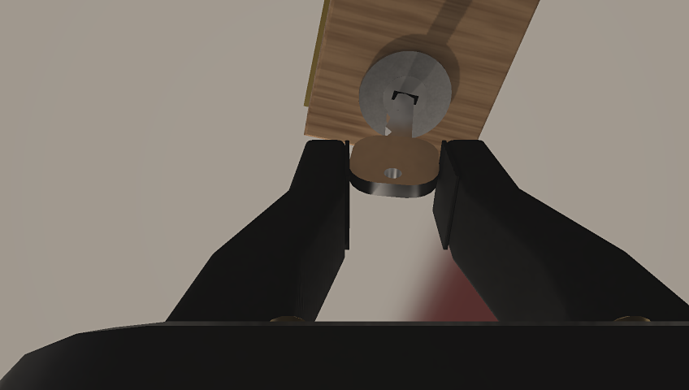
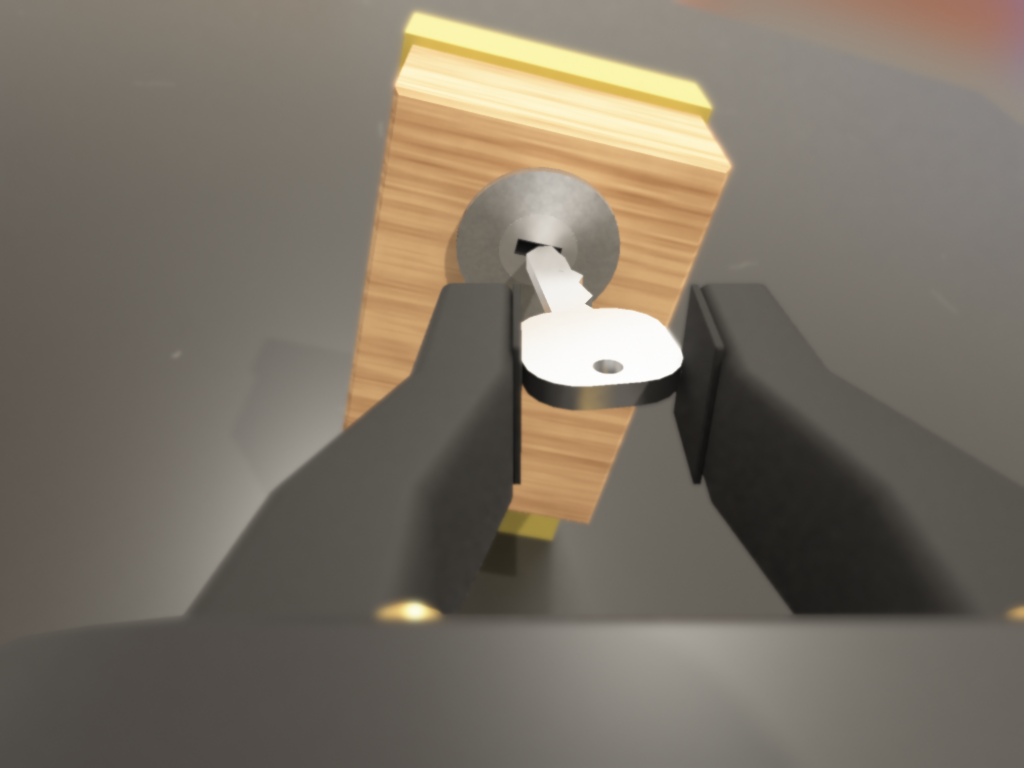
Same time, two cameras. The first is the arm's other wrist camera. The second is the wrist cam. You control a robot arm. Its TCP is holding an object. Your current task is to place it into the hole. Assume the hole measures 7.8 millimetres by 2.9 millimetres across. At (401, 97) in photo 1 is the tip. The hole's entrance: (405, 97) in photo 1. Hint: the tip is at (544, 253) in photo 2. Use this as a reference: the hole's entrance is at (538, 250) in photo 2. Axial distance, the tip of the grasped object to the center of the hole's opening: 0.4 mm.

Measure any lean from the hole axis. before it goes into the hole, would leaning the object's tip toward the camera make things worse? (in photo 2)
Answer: no
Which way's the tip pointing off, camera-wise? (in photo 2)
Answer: Away from the camera.
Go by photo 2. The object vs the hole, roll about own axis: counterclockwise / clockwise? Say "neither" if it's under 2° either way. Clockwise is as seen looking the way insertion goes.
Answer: counterclockwise
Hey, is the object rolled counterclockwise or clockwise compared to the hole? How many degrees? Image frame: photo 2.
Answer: 13° counterclockwise
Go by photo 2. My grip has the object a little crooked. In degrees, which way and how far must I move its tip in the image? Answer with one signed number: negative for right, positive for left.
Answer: -9°
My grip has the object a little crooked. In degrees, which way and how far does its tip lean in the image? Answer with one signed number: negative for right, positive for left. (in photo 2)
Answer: 9°
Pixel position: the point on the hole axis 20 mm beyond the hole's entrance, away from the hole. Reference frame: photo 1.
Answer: (413, 125)
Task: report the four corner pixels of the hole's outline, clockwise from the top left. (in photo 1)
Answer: (394, 90), (418, 96), (415, 104), (391, 99)
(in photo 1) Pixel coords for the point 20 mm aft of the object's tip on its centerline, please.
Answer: (397, 129)
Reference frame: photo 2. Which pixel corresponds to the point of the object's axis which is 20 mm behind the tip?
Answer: (569, 302)
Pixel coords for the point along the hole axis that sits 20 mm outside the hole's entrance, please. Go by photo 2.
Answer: (541, 308)
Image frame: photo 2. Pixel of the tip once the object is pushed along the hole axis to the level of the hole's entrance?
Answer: (544, 252)
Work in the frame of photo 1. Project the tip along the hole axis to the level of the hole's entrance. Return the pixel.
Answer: (401, 96)
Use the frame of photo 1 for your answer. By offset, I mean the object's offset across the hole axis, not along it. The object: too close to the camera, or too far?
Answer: Too close
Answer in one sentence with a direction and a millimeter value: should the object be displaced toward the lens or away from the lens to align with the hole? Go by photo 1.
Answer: It should be displaced 0.6 mm away from the lens.
